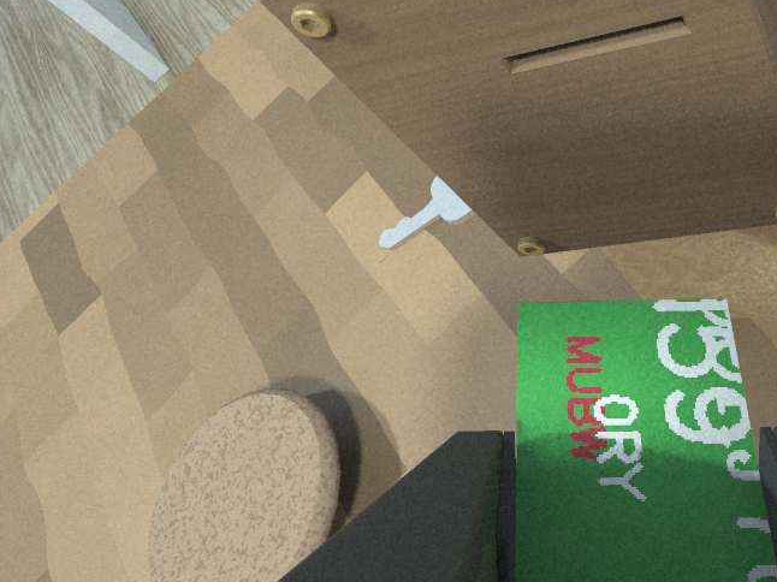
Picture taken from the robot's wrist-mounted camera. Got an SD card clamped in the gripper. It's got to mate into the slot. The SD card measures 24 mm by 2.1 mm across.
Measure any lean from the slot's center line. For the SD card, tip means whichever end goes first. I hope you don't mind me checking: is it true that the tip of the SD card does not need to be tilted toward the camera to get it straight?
No

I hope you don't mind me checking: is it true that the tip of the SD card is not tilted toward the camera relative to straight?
Yes

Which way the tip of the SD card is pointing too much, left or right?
It points too much to the left.

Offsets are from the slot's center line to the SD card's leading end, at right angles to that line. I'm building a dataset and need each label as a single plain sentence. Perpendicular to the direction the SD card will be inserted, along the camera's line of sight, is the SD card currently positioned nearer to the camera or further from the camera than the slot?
It is positioned further from the camera.

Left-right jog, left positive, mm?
4.8 mm

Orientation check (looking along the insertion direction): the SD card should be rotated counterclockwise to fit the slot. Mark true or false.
True

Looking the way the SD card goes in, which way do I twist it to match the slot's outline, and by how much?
Counterclockwise, 23°

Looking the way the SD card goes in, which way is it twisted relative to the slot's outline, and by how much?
Clockwise, 23°
